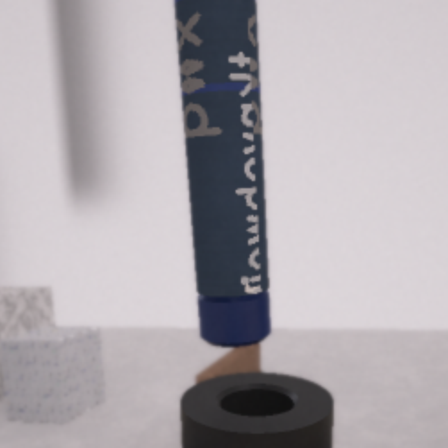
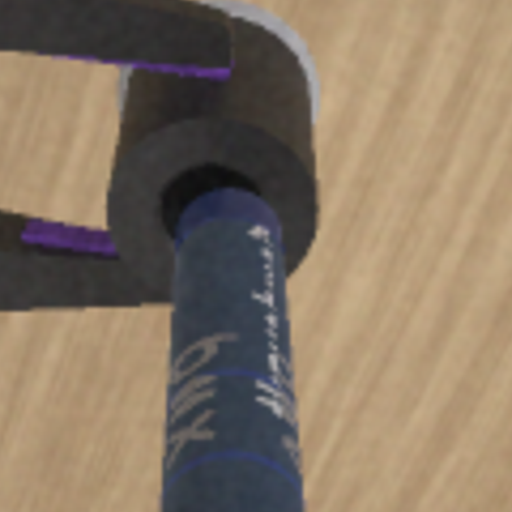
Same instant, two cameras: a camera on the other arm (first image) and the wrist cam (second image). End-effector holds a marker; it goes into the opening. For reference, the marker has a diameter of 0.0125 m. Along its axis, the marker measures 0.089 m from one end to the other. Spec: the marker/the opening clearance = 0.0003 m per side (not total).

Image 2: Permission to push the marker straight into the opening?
Not yet. Swing the marker's tail end 3° away from the camera, pivoting on its leading end. Move the marker 2 mm left and 4 mm away from the camera. Then guide it straight in.
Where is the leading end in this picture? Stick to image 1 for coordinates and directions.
(236, 338)
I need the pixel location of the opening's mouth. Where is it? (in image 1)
(257, 398)
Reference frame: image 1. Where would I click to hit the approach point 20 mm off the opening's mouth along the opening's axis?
(257, 288)
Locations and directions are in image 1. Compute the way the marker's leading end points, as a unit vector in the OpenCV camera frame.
[0.05, 0.96, 0.26]
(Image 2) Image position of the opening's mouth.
(212, 214)
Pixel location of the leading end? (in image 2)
(228, 232)
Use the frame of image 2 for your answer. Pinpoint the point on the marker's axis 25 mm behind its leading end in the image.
(230, 341)
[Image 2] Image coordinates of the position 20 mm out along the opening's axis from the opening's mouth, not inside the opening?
(207, 299)
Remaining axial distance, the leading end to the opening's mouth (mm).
11 mm
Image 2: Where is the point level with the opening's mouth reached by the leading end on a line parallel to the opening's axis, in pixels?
(230, 190)
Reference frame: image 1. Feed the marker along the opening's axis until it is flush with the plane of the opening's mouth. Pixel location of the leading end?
(236, 394)
